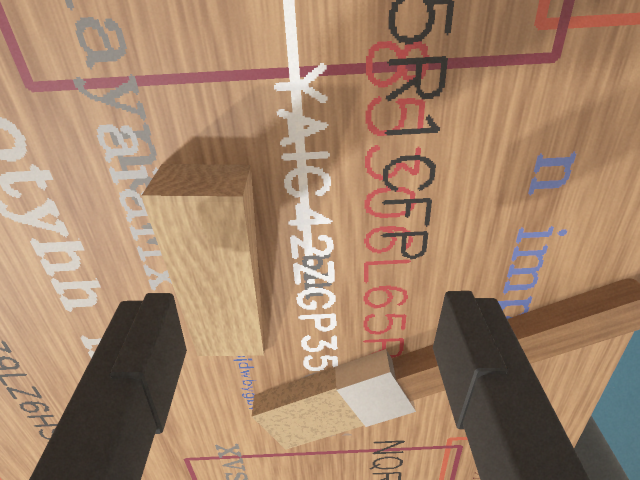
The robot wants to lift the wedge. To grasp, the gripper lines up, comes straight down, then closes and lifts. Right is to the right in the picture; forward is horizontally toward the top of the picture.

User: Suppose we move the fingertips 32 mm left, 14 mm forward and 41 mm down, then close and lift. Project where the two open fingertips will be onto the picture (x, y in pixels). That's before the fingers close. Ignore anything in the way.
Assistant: [106, 206] and [321, 205]

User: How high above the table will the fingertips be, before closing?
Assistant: 7 mm

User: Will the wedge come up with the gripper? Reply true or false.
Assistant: true

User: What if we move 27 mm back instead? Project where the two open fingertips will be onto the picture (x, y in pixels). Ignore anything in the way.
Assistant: [196, 384] and [424, 382]

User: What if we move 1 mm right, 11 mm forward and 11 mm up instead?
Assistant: [166, 323] and [459, 321]
